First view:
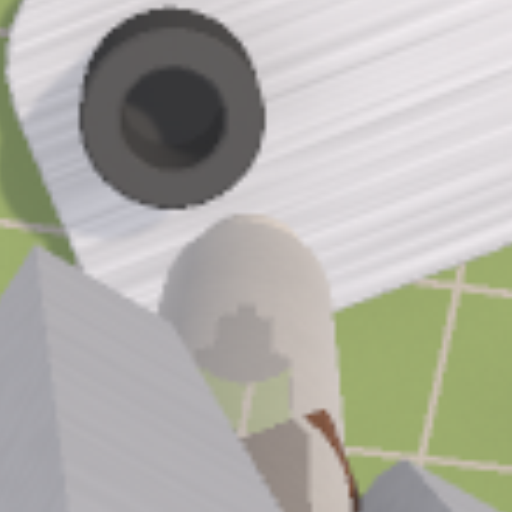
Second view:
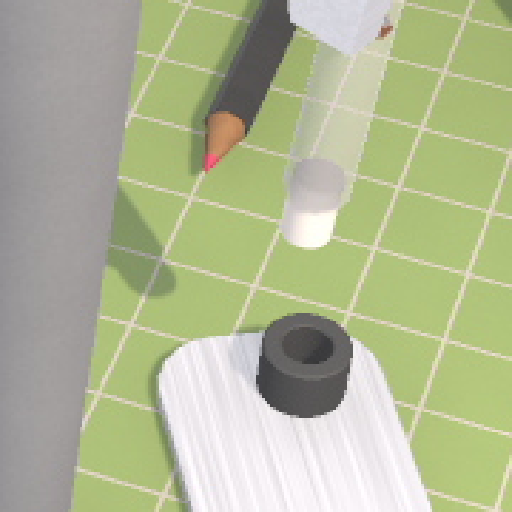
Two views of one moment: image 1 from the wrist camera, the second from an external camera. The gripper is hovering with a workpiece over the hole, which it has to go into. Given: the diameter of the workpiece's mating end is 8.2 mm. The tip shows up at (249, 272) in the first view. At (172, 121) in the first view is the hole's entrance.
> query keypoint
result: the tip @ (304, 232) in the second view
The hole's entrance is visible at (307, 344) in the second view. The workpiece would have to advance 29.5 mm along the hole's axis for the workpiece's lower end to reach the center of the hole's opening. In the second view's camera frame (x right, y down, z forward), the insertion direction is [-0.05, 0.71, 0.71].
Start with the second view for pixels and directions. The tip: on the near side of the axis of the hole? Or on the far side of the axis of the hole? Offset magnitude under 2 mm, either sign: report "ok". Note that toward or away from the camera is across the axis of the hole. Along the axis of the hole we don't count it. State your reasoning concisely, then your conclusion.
The second view: tip at (304, 232), hole at (307, 344)
The first view: tip at (249, 272), hole at (172, 121)
Let g be the gap along the axis, d the offset away from the second view's camera, and s the offset to the right in the second view
s ≈ -3.3 mm
In the second view it looks 17.2 mm out along the axis: 0.69 g + 0.72 d = 17.2
In the first view it looks 4.3 mm across the axis (right is positive): -1.0 d + 0.06 s = 4.3
Solving: g = 29.6 mm, d = -4.5 mm
Final answer: near side

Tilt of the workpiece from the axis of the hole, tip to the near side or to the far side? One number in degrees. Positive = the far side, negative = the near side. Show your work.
If it were straight, the workpiece would be seen about 46° from end-on
It's seen about 50° from end-on
Its tail end leans 50 - 46 = 4° to the far side, so its tip points to the near side
Final answer: -4

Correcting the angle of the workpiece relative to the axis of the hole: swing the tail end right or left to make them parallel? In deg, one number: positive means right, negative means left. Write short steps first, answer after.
Tip at (304, 232)
30 mm back along its center line: (344, 81)
If it were straight, that would be at (327, 88)
The difference has a component of 16.3 px right
At about 6.75 px/mm, that's 16.3 / 6.75 = 2.4 mm
Its tail end leans asin(2.4 / 30) = 5° that way, so its tip points left
Final answer: -5

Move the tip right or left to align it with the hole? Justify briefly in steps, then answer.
Tip at (304, 232), hole at (307, 344)
Gap along the axis ≈ 29.5 mm
Pushed straight in, it lands at (284, 360)
Its miss has a component of 20.1 px left
Scale that way ≈ 6.13 px/mm
Offset = 20.1 / 6.13 = 3.3 mm
Final answer: right
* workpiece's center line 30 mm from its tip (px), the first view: (238, 409)
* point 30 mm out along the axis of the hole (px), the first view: (180, 228)
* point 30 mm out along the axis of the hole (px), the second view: (328, 213)
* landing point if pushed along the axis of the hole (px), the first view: (228, 159)
